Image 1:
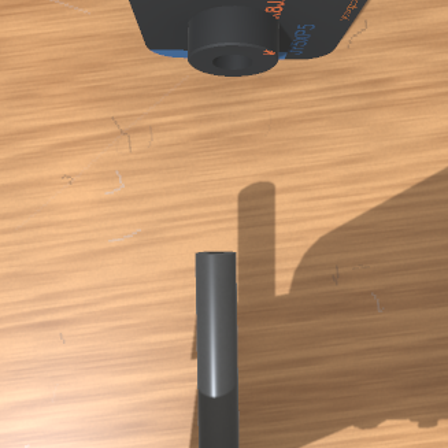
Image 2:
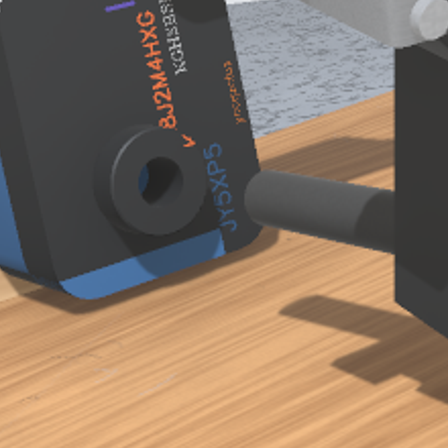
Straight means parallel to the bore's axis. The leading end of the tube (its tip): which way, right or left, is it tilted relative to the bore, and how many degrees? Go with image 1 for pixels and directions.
Left, 2°

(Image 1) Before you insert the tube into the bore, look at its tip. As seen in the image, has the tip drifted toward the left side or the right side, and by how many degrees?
The left side, 2 degrees

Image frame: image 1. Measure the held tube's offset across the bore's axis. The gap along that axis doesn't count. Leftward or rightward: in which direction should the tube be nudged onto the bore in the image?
Rightward

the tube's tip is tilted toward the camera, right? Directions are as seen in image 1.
yes

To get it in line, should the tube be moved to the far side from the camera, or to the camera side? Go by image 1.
To the far side from the camera, 1.7 mm.
